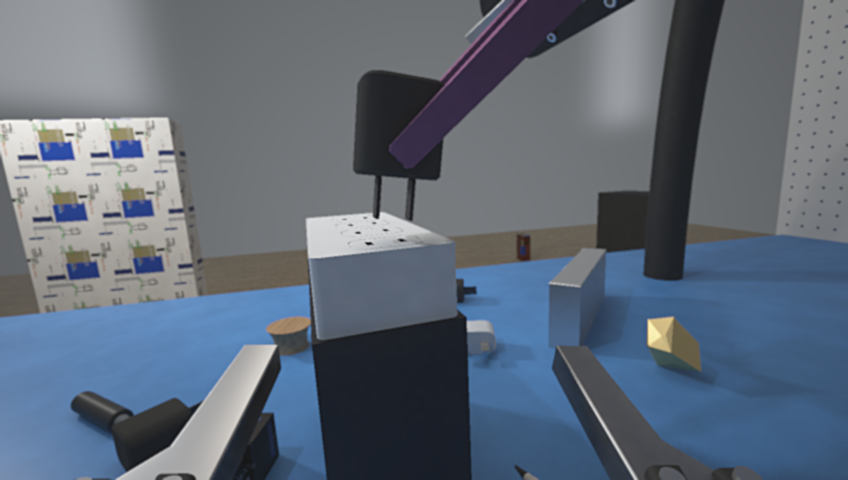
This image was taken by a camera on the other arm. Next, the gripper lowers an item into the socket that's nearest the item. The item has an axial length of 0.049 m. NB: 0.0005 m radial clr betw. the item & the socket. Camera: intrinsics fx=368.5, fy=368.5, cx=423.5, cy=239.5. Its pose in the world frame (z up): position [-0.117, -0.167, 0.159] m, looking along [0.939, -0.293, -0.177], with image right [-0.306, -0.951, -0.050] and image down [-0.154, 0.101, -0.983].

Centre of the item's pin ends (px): (392, 219)
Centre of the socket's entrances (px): (385, 241)
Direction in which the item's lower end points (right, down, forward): [-0.08, 0.98, 0.15]
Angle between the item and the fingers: 40°
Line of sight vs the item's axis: 84°
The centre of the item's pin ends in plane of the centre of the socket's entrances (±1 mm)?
No
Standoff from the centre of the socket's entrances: 8 mm
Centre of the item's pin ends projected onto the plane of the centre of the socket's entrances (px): (393, 241)
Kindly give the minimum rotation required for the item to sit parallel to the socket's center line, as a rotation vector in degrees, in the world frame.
[-8, 1, 0]
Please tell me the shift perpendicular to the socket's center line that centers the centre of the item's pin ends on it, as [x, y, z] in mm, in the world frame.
[0.7, 3.1, 0.0]
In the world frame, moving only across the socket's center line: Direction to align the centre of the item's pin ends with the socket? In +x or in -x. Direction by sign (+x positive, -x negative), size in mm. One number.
1
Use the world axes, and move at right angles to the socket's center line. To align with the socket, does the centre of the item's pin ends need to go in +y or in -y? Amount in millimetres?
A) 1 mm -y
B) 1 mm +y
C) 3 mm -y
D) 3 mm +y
D
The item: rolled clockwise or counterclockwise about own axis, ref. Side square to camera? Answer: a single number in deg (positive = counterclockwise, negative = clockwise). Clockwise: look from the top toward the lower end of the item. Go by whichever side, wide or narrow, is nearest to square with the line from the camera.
13
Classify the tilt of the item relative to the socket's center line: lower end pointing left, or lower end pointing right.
Left
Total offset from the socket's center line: 3 mm
